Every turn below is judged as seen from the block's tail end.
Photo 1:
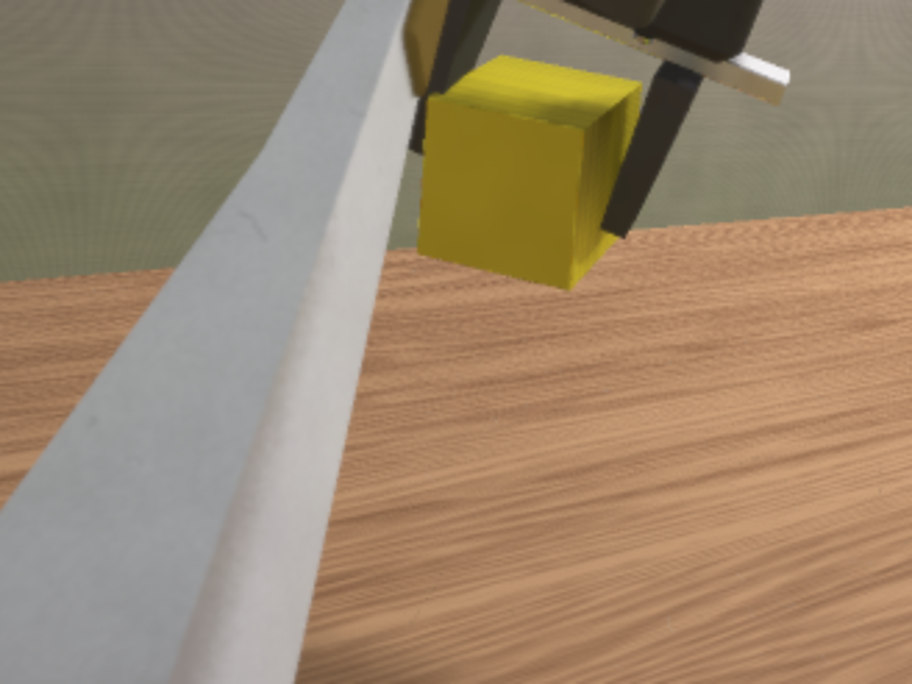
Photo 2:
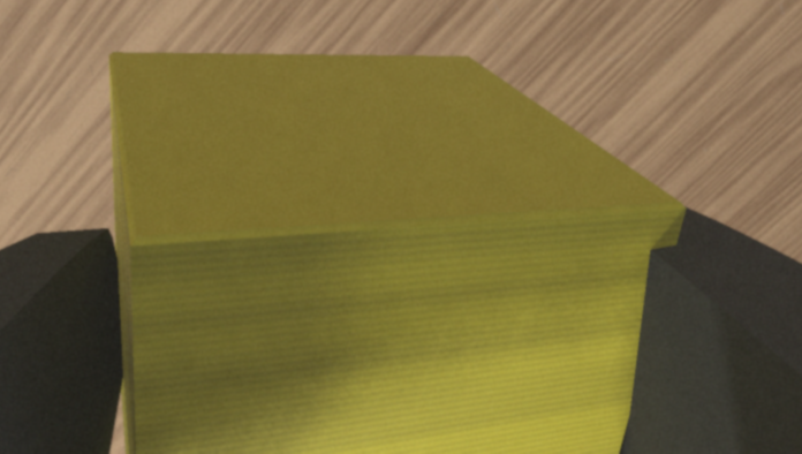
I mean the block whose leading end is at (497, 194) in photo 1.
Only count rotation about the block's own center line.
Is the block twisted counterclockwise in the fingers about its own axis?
No
